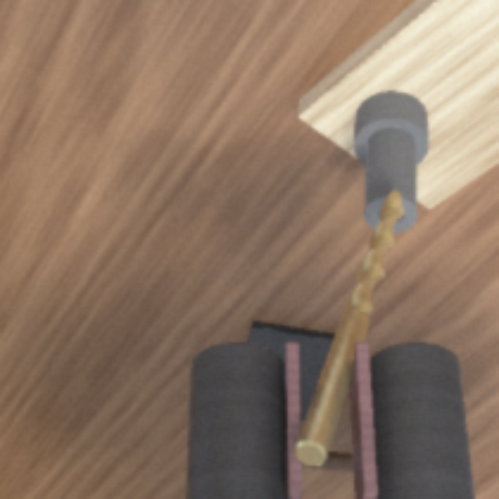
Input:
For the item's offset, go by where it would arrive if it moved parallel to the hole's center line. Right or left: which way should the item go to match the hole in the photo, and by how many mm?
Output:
Left, 0.9 mm
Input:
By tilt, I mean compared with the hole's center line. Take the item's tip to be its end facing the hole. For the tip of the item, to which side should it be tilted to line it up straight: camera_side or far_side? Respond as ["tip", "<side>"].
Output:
["tip", "camera_side"]
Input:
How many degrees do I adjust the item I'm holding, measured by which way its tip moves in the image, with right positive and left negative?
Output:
-9°
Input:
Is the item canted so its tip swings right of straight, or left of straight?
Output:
Right
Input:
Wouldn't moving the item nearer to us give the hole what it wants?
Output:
No
